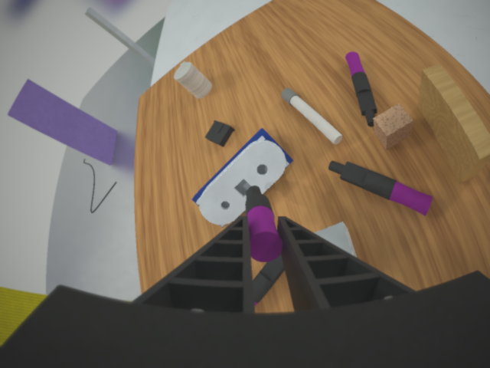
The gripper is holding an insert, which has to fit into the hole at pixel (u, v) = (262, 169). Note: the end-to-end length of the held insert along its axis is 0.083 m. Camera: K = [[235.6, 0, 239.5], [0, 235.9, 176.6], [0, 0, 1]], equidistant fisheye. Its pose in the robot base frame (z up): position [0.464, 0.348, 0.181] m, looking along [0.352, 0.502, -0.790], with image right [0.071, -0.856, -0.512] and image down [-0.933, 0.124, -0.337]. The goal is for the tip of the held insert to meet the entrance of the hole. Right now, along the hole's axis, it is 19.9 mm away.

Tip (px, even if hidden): x=254, y=190
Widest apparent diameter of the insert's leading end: 10 px
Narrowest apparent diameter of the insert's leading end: 10 px
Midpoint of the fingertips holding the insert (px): x=262, y=226
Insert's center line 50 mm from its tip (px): x=259, y=216
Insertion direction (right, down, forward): [0.01, -0.22, 0.97]
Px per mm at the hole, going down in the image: 1.2
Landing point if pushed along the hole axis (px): x=253, y=183
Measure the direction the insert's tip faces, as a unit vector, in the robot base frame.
[0.55, 0.45, -0.70]
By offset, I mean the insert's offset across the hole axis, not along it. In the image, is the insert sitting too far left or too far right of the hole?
Left
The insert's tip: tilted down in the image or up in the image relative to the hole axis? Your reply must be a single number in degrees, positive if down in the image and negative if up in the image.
0.0
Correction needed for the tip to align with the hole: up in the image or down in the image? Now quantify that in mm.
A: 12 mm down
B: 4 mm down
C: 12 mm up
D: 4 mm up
C
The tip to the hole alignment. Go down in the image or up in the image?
Up
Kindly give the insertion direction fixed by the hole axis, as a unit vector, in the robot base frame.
[0.55, 0.45, -0.70]
